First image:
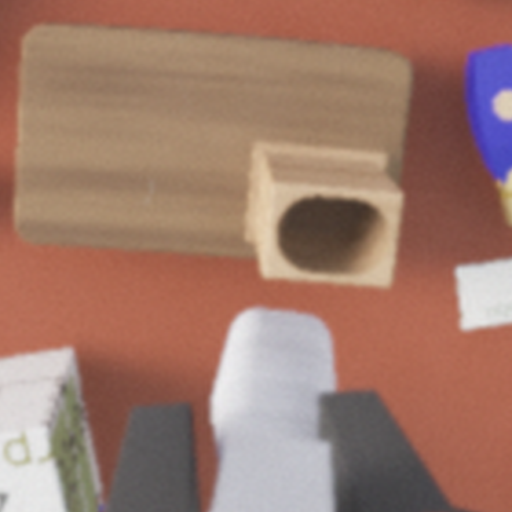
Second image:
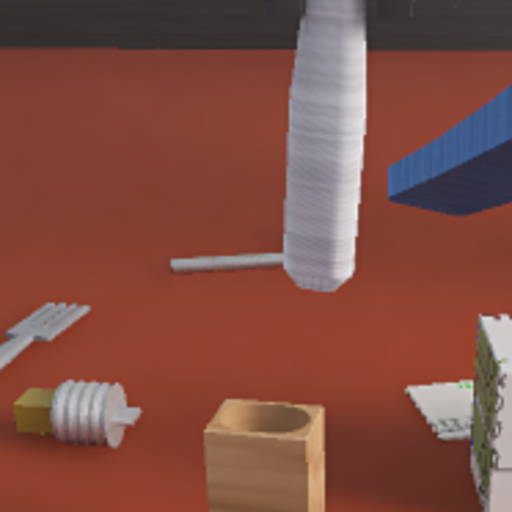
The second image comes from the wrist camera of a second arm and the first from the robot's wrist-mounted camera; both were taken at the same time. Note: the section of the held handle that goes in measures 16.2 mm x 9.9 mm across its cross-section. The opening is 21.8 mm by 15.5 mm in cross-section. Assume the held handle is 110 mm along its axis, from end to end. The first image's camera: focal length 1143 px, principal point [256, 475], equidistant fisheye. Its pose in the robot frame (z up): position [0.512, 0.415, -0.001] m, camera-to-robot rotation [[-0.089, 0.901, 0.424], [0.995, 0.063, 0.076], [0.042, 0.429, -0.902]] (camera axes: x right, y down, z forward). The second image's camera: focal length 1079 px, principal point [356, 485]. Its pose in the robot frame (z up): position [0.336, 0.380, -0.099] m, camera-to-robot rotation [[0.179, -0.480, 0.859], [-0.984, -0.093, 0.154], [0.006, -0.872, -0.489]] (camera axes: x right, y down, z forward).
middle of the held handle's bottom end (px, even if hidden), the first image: [280, 336]
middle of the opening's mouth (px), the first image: [333, 236]
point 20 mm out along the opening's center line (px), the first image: [345, 263]
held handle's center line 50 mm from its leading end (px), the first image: [273, 427]
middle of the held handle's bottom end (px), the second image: [317, 284]
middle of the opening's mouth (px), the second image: [264, 417]
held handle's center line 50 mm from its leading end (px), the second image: [330, 59]
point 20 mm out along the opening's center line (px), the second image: [261, 338]
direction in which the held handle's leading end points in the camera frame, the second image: [-0.08, 0.82, 0.57]
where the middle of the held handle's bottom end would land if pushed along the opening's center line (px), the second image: [318, 402]
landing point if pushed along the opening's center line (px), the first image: [271, 286]
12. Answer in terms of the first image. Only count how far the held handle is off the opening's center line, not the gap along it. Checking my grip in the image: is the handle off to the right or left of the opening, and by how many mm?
Left, 14.0 mm
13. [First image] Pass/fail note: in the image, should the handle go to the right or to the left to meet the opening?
To the right
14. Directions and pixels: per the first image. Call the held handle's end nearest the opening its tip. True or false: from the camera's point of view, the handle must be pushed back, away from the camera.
False
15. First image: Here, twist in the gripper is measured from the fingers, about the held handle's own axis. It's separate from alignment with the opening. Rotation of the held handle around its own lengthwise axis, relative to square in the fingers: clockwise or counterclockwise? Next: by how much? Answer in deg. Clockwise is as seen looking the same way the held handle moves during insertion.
clockwise, 10°
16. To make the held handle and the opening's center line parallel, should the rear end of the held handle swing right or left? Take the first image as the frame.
right
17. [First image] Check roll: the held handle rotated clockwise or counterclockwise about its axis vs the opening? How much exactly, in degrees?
clockwise, 2°
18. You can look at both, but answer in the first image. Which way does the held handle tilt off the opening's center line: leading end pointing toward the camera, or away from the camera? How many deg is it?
away, 7°
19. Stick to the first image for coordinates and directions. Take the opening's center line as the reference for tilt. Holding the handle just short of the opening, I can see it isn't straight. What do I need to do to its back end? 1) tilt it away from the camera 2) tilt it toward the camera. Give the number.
1
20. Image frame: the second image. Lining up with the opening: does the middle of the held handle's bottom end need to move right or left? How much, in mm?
left, 13.0 mm
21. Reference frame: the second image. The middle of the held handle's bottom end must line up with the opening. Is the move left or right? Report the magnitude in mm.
left, 13.0 mm
